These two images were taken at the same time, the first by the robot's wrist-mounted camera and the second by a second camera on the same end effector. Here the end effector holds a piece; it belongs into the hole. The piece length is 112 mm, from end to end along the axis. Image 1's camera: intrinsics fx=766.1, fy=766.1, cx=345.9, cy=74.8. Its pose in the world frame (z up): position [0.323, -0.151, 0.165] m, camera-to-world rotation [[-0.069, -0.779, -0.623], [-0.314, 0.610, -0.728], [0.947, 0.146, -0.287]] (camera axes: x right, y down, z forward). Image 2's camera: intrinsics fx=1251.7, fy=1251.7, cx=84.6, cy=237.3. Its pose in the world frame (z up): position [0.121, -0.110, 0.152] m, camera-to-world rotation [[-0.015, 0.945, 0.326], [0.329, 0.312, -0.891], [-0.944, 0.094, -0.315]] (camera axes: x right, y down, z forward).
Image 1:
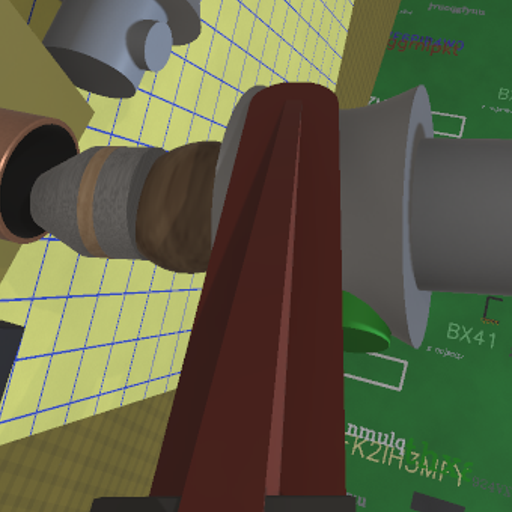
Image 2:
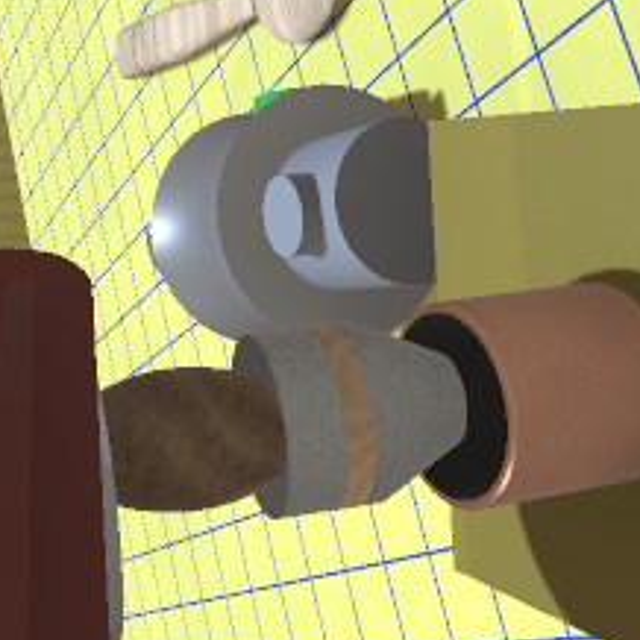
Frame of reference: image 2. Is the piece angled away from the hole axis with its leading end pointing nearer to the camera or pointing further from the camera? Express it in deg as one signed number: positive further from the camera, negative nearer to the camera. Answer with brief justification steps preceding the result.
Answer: If it were straight, the piece would be seen about 57° from end-on
It's seen about 66° from end-on
Its rear end leans 66 - 57 = 9° further from the camera, so its leading end points nearer to the camera
Final answer: -9
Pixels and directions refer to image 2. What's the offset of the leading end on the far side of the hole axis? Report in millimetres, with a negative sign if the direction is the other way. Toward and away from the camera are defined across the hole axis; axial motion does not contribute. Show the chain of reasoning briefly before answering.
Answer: Image 2: leading end at (446, 398), hole at (447, 405)
Image 1: leading end at (46, 199), hole at (41, 180)
Let g be the gap along the axis, d the offset away from image 2's camera, and s the offset downward in image 2
s ≈ -1.0 mm
In image 2 it looks 0.0 mm out along the axis: 0.84 g + 0.55 d = 0.0
In image 1 it looks 3.7 mm across the axis (down is positive): -0.99 d - 0.1 s = 3.7
Solving: g = 2.4 mm, d = -3.6 mm
Final answer: -3.6
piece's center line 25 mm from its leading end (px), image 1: (147, 202)
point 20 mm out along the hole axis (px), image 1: (116, 197)
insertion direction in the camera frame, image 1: [-0.95, -0.15, 0.29]
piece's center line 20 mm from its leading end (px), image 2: (306, 419)
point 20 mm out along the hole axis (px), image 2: (320, 426)
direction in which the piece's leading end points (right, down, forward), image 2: [0.98, -0.12, 0.16]
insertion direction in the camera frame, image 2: [0.94, -0.09, 0.32]
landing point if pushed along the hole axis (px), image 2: (460, 396)
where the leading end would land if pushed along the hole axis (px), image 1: (38, 197)
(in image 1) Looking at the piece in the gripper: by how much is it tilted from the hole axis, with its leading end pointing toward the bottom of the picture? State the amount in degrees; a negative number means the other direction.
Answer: 9
